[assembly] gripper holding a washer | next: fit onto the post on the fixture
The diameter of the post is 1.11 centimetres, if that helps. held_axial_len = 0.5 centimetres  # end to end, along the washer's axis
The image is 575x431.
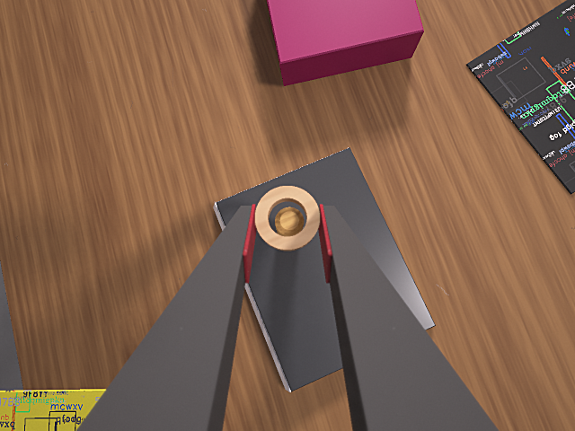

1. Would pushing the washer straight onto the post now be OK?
Yes. It's lined up and straight, so push it straight on.
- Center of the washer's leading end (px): (287, 219)
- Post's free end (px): (289, 220)
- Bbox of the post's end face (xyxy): [280, 211, 299, 230]
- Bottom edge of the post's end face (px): (289, 230)
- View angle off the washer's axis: 10°
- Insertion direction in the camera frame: [0.00, 0.17, 0.99]
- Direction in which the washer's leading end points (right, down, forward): [0.01, 0.19, 0.98]

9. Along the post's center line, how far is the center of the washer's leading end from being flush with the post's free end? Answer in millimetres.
Unclear when looking along the axis: about 0 to 7 mm. A side view would settle it.
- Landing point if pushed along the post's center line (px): (287, 220)
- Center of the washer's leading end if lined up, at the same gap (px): (289, 220)
